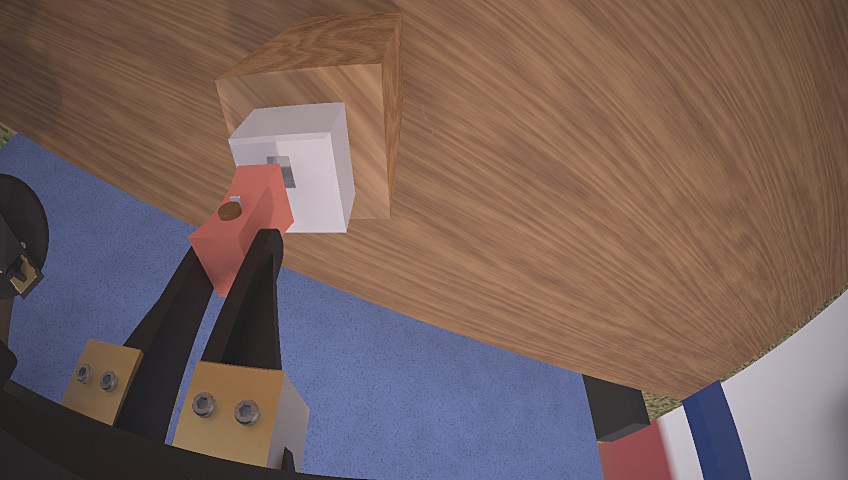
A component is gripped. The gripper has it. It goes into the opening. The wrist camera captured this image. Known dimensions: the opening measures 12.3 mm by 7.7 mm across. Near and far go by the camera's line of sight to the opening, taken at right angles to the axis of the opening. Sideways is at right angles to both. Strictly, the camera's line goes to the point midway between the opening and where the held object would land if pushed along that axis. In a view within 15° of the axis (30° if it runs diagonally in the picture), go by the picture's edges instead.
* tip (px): (274, 180)
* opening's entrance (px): (280, 172)
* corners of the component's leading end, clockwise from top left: (261, 166), (280, 165), (287, 194), (269, 194)
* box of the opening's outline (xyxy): [265, 156, 295, 188]
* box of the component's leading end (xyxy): [261, 165, 287, 194]
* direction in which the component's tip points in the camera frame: [0.01, -0.67, 0.75]
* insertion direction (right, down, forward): [0.00, -0.69, 0.73]
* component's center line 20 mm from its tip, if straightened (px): (252, 222)
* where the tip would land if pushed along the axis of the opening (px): (280, 168)

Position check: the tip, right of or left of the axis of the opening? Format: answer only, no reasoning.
left

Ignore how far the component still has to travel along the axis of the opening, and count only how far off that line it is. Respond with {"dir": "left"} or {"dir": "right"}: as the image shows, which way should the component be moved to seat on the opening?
{"dir": "right"}

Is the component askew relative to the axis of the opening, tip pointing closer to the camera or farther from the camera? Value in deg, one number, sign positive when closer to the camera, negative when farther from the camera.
-1

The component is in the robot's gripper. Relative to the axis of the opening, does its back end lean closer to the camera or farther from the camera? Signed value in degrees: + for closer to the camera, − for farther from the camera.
1

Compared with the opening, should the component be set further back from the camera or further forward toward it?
Further back

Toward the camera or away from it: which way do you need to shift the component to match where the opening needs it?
Away
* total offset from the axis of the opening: 2 mm
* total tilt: 2°
